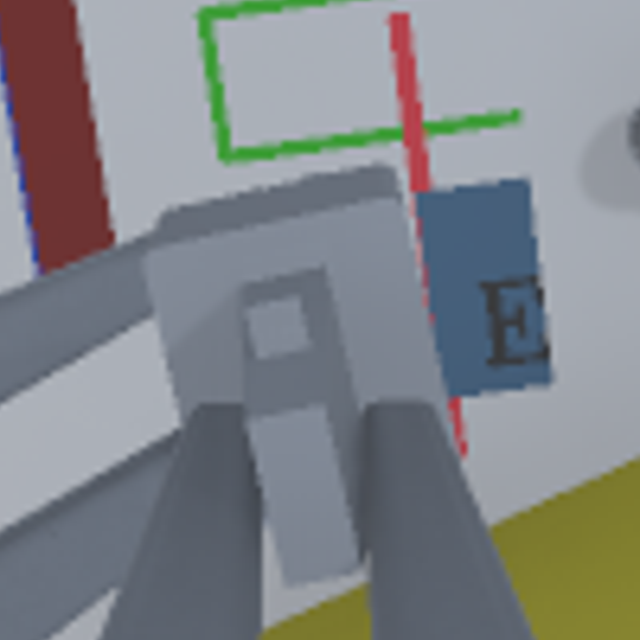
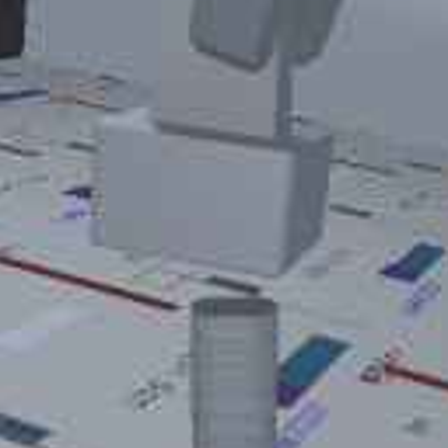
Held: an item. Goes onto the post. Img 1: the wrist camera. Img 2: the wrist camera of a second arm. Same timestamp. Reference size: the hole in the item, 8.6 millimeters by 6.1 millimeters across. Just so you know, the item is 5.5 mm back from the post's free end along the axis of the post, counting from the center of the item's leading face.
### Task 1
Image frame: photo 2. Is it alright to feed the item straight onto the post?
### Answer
No. Tilt the item's tail end 5° left, pivoting on its leading end. Turn it 18° counterclockwise, as seen from its tail end. Shift the item 2 mm right and 3 mm towards the camera. Then guide it straight on.
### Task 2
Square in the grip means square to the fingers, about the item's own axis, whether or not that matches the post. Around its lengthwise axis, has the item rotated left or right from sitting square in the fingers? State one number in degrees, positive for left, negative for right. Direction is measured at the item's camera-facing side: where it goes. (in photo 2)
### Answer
-12
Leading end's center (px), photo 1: (304, 320)
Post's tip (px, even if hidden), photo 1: (286, 356)
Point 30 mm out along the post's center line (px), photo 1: (252, 472)
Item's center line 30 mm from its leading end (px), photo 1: (304, 477)
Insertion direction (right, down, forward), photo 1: [0.06, -0.09, 0.99]
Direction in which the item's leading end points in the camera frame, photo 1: [0.01, -0.17, 0.99]
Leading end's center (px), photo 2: (209, 241)
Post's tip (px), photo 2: (234, 306)
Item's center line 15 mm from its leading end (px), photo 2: (223, 82)
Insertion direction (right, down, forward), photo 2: [0.00, 0.93, 0.36]
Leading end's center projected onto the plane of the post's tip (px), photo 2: (210, 296)
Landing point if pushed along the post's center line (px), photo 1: (308, 305)
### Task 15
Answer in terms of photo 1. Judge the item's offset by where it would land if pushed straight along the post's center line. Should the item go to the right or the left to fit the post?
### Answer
It should go to the left.
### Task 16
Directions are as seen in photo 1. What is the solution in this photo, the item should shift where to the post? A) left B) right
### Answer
A
